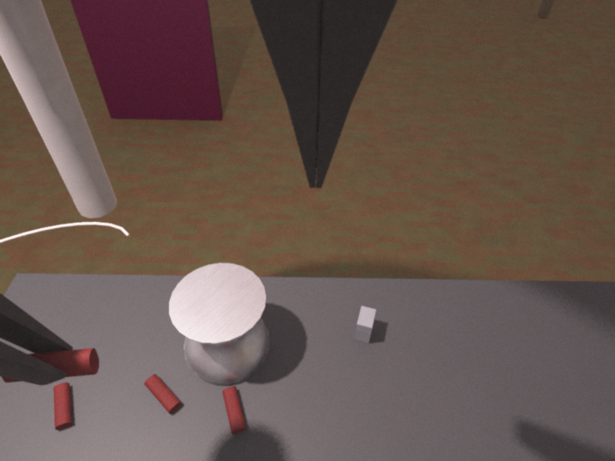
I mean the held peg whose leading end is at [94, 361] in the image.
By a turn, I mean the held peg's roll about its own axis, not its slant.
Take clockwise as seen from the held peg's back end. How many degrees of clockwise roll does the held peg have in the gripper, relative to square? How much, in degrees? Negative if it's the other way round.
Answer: -15

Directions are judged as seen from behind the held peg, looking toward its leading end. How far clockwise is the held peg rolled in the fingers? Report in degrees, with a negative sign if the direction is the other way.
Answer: -15

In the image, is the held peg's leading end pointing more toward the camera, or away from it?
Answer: toward
